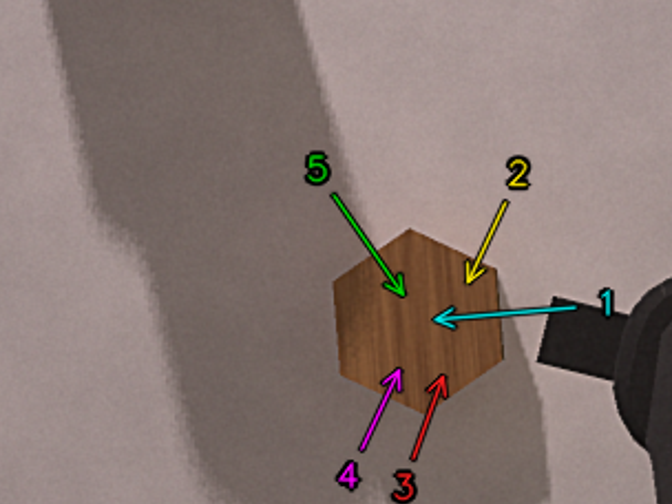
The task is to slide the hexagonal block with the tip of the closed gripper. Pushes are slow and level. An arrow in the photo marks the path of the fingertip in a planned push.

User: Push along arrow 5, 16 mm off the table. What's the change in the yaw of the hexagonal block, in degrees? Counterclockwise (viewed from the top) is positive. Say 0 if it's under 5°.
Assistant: 0
